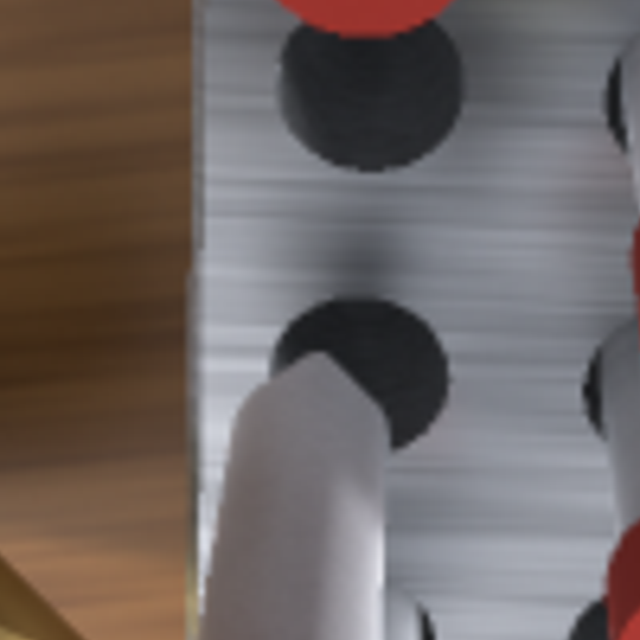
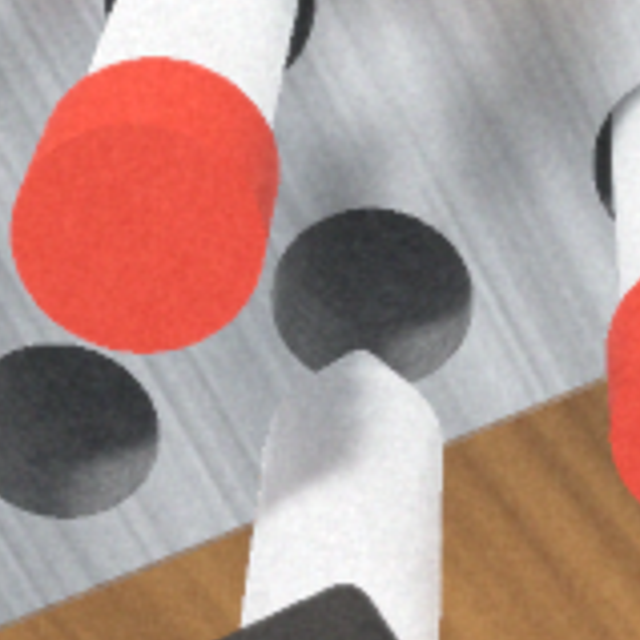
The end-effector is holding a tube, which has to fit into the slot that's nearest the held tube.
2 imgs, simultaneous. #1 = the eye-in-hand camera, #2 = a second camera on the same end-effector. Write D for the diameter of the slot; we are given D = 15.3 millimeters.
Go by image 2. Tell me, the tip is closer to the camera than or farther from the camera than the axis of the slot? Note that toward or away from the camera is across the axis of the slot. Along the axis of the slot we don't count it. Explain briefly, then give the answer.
Image 2: tip at (360, 369), slot at (372, 300)
Image 1: tip at (318, 368), slot at (358, 377)
Let g be the gap along the axis, d the offset away from image 2's camera, and s the offset to the right in image 2
s ≈ -0.3 mm
In image 2 it looks 5.2 mm out along the axis: 0.46 g + 0.89 d = 5.2
In image 1 it looks -0.5 mm out along the axis: 0.49 g - 0.44 d + 0.76 s = -0.5
Solving: g = 3.2 mm, d = 4.2 mm
Answer: Farther
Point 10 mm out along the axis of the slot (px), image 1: (354, 438)
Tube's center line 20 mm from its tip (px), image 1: (303, 503)
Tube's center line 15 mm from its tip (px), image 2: (352, 473)
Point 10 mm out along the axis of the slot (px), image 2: (364, 365)
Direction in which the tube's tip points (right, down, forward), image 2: [-0.02, -0.33, 0.94]
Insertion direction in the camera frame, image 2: [0.00, -0.34, 0.94]
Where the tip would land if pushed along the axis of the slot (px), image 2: (362, 348)
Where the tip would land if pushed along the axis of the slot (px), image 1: (320, 350)
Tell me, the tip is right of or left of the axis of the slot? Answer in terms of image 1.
Left
